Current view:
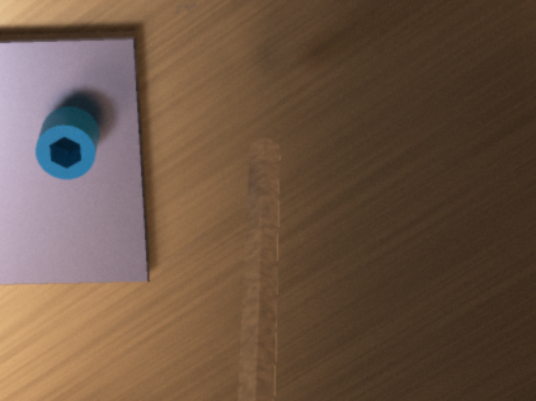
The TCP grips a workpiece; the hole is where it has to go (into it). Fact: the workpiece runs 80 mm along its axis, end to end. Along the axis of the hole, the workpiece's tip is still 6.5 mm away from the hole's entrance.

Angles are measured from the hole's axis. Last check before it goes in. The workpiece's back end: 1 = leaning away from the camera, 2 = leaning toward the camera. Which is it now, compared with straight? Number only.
1

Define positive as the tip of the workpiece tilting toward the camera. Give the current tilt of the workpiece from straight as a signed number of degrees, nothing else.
11

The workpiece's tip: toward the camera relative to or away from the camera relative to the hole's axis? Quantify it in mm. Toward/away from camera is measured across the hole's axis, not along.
toward, 6 mm

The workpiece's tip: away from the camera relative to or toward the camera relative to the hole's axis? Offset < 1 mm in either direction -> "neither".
toward

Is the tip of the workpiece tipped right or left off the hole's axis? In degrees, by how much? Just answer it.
right, 1 deg

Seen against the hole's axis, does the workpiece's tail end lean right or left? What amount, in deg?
left, 1 deg
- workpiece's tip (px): (264, 149)
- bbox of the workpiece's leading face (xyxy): [250, 136, 279, 162]
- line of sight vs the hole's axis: 26 deg
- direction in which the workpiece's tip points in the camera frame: [0.06, -0.58, 0.81]
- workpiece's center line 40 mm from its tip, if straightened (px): (272, 317)
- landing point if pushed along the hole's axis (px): (264, 128)
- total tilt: 11 deg
